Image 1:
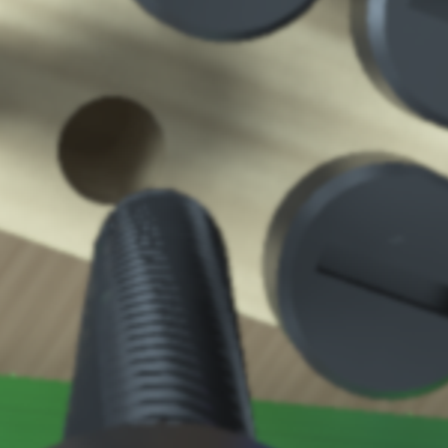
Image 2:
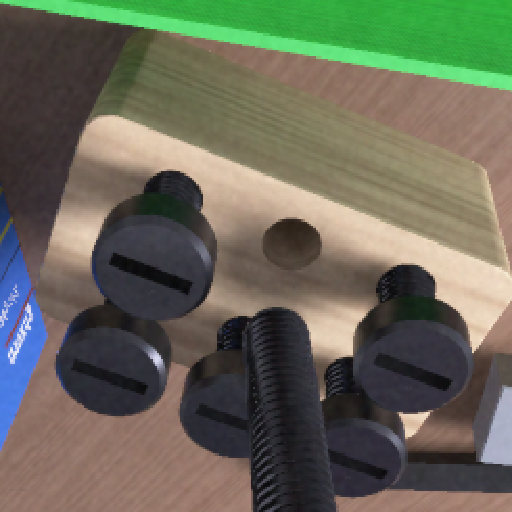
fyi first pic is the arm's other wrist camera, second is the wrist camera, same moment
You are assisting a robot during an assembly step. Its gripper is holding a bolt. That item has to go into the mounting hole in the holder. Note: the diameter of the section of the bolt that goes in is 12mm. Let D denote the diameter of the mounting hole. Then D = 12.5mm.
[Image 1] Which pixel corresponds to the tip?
(160, 252)
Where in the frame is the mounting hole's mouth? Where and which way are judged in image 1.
(111, 150)
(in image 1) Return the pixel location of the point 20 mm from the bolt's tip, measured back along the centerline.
(160, 329)
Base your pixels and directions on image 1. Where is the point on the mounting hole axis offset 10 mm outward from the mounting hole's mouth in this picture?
(118, 162)
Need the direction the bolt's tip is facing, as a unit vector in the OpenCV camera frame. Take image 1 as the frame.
[0.00, -0.03, 1.00]
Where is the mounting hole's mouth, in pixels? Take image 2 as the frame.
(291, 244)
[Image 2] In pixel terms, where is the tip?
(275, 334)
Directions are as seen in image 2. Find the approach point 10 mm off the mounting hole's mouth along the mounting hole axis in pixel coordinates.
(289, 270)
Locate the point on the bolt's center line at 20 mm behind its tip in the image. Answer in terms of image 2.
(282, 398)
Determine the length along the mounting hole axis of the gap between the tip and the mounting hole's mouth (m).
0.038 m
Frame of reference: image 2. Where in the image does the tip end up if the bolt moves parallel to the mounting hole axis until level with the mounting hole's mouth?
(286, 227)
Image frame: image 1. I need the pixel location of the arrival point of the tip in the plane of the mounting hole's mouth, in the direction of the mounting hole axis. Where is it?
(123, 186)
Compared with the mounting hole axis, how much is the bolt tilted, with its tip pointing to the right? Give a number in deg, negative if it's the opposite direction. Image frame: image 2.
-6
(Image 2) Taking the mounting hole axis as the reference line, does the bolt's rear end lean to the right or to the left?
right
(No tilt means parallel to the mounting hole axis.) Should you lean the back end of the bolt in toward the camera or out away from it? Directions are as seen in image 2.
away
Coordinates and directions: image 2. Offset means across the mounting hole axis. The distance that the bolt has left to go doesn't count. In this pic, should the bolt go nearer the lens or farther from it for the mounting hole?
Farther
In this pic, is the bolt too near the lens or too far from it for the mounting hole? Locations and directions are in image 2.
Too near
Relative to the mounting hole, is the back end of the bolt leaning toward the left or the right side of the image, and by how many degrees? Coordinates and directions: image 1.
Toward the left side, 6 degrees
